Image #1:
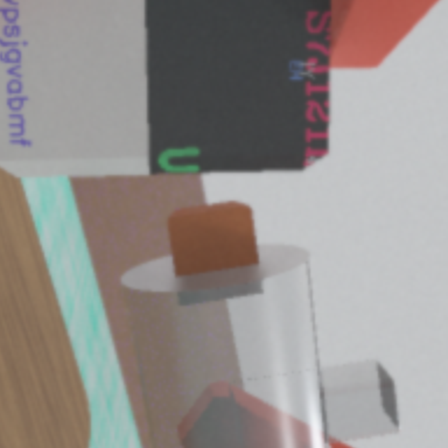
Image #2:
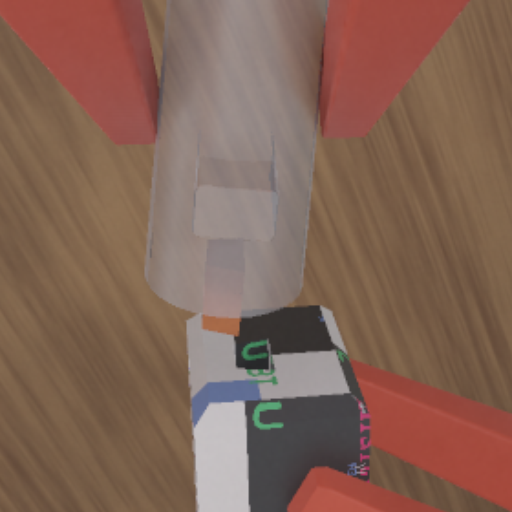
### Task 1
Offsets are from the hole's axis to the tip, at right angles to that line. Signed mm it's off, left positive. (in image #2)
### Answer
4.0 mm
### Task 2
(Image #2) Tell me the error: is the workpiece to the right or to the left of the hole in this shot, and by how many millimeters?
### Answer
To the left, 4.0 millimeters
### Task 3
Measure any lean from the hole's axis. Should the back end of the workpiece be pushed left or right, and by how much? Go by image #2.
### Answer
Left, 7°
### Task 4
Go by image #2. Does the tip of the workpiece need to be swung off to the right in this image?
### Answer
Yes.
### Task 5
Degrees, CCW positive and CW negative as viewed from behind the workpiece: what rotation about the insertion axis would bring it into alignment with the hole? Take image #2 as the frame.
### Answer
4°
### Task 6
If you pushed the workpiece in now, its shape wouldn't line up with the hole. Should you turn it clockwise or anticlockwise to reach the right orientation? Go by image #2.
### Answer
Turn it anticlockwise.
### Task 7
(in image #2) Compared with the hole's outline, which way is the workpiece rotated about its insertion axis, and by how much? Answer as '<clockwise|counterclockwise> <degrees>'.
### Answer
clockwise 4
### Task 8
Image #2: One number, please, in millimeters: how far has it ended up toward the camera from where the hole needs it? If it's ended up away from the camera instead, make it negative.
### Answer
+3.7 mm
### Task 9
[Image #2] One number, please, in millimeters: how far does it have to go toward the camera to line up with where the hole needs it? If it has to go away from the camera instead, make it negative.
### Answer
-3.7 mm
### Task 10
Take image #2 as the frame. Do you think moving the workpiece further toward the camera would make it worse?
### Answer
Yes
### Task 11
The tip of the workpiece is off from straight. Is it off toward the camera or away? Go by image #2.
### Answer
away
